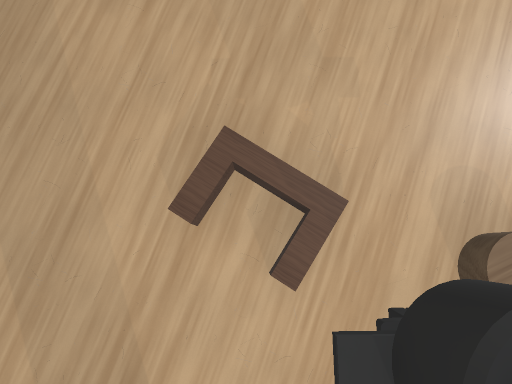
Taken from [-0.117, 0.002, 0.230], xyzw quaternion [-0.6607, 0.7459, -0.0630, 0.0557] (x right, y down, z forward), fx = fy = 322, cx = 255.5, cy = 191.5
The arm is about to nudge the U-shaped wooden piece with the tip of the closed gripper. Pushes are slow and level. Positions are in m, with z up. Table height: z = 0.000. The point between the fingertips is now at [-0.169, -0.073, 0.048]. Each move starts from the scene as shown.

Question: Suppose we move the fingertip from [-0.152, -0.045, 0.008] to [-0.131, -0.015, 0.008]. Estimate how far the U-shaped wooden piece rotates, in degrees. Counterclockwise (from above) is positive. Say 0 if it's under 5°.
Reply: -17

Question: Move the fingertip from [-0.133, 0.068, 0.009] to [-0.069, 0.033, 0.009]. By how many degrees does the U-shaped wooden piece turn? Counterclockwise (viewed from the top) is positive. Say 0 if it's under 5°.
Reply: -28

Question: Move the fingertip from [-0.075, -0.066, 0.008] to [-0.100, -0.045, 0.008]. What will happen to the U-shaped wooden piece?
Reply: It slides, and turns clockwise by about 25° (seen from above).

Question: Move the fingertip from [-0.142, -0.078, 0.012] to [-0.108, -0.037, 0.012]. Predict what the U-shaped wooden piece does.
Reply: It slides along with almost no turn.

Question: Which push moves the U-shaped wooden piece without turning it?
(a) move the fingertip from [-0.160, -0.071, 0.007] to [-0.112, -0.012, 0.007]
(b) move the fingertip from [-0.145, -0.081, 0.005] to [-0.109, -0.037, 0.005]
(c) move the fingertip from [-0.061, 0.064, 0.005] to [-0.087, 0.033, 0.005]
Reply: (b)

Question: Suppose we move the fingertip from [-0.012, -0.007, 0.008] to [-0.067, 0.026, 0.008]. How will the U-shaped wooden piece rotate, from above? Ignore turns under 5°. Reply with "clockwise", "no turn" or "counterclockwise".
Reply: counterclockwise

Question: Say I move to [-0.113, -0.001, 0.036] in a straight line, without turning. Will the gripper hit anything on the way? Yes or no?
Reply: No

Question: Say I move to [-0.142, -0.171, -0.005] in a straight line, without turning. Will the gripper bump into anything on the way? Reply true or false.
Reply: true

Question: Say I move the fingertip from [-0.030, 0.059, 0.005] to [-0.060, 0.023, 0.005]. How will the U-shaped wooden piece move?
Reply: It slides along with almost no turn.

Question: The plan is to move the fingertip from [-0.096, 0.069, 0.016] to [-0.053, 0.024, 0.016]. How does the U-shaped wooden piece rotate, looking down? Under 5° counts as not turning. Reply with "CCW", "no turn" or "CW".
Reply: CW

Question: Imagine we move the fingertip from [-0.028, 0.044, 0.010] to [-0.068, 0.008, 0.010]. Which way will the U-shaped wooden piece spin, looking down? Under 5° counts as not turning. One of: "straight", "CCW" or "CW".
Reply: straight

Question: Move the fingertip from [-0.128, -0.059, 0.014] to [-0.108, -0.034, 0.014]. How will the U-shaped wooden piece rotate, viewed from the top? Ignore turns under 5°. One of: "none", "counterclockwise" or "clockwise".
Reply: none

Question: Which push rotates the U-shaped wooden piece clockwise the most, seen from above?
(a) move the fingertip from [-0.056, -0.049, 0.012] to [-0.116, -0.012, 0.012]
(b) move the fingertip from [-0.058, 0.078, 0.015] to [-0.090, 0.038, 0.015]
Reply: (a)
